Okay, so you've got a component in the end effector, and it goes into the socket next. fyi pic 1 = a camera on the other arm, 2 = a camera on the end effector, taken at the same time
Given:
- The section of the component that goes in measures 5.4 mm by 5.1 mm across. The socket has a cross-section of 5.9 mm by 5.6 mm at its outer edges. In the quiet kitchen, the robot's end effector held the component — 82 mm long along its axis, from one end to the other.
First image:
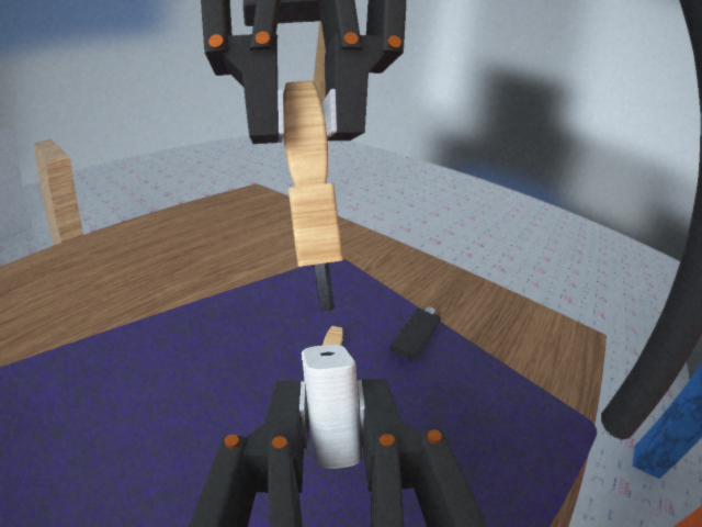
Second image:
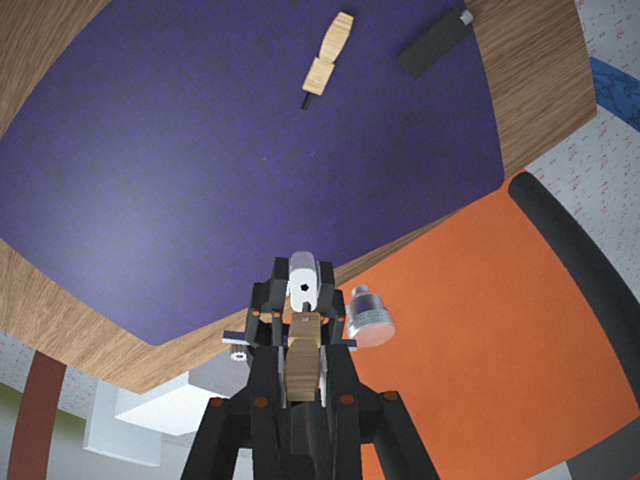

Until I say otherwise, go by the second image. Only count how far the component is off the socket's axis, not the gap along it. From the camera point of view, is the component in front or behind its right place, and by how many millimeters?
Behind, 4 mm
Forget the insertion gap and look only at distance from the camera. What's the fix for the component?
Move it toward the camera.
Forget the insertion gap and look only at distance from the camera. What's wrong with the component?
Too far from the camera.
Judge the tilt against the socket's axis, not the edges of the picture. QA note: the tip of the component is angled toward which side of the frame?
Right
